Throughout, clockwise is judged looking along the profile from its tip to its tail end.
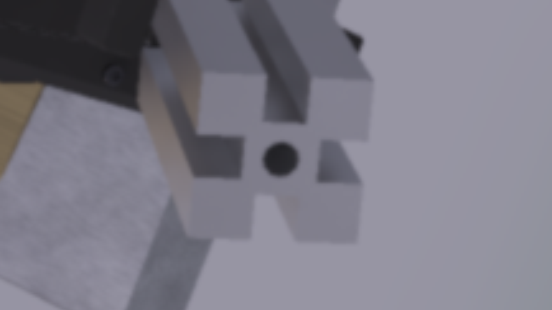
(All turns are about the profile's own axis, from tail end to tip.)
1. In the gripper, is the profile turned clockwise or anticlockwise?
Anticlockwise

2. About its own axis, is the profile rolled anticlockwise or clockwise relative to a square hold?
Anticlockwise
